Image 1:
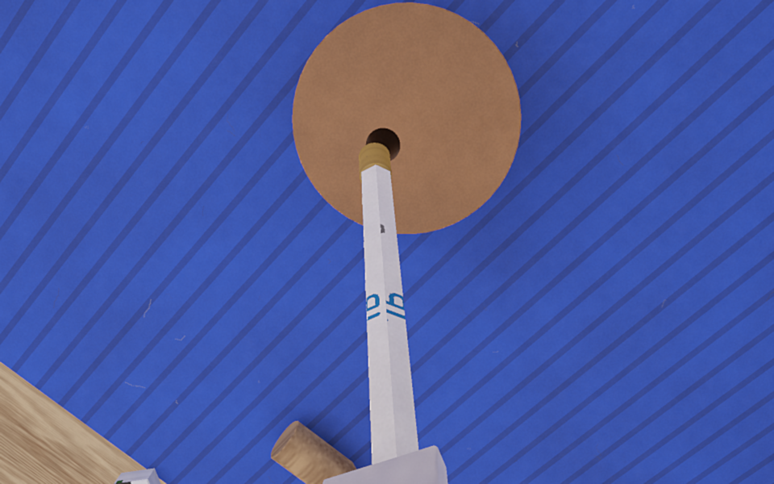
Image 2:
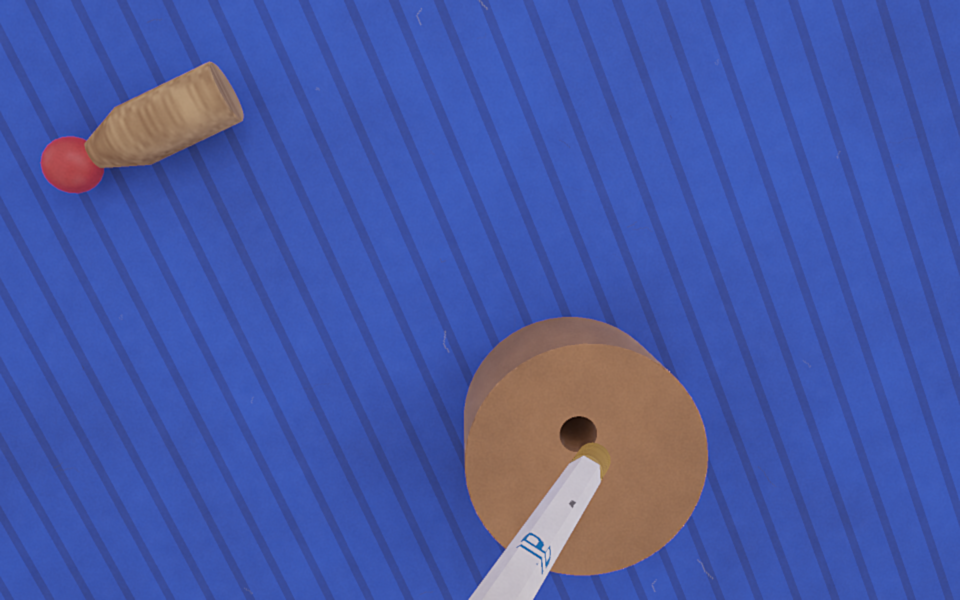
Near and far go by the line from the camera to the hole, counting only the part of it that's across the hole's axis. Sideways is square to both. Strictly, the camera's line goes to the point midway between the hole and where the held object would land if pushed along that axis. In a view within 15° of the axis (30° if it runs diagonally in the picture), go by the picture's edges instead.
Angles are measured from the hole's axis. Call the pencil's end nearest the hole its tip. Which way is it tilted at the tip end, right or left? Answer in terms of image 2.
right
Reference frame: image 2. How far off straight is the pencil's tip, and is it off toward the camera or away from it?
12°, away from the camera
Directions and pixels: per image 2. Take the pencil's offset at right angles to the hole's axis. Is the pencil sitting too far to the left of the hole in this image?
No
